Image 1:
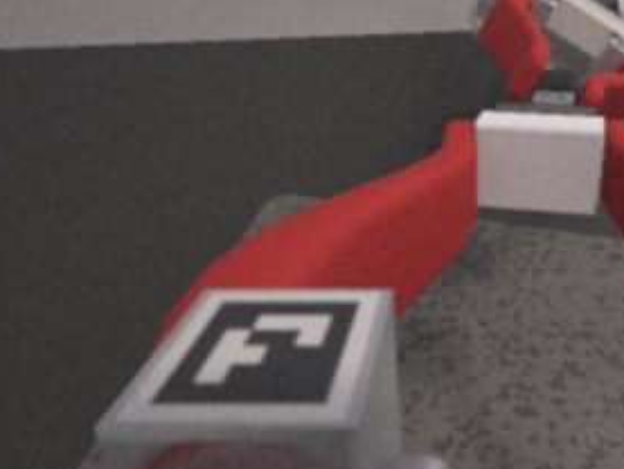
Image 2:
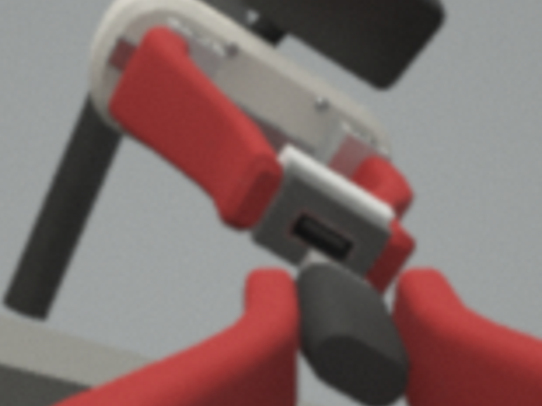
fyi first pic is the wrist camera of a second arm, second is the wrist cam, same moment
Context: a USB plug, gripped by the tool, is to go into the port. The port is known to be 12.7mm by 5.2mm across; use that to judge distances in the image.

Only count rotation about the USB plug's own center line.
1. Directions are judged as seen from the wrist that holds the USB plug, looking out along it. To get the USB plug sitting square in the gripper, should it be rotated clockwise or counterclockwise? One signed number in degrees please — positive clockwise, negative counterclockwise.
-31.2
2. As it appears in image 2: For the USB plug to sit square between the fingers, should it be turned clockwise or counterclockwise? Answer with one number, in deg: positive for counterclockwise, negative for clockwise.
+31.2
